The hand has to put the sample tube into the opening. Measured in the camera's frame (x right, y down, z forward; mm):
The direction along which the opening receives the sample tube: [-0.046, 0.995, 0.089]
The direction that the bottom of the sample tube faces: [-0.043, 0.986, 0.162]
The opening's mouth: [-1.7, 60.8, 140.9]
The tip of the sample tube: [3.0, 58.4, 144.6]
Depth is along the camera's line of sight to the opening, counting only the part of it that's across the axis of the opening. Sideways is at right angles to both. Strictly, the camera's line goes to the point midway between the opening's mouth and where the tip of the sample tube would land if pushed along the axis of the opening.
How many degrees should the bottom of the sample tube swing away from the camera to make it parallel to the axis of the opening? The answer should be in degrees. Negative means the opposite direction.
-4
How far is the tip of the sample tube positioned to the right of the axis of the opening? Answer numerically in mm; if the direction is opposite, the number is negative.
4
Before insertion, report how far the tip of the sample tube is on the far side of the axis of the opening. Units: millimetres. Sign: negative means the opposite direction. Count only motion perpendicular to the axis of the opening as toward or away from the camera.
4
